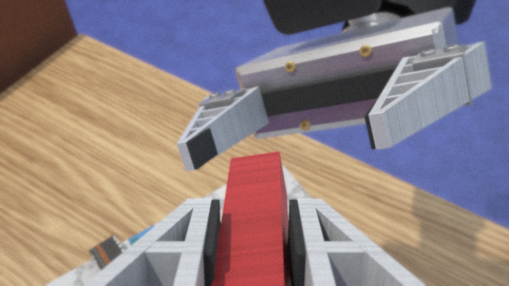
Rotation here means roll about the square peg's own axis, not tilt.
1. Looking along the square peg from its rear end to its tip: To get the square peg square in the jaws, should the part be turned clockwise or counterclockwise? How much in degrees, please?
10.2° clockwise

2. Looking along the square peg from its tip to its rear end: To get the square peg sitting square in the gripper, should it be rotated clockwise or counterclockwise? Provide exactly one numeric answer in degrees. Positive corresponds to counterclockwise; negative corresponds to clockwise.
10.2

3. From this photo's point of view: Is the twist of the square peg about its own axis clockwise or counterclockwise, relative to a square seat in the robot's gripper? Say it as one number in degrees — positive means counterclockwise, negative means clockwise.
10.2

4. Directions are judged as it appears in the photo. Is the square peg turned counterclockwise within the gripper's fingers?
Yes
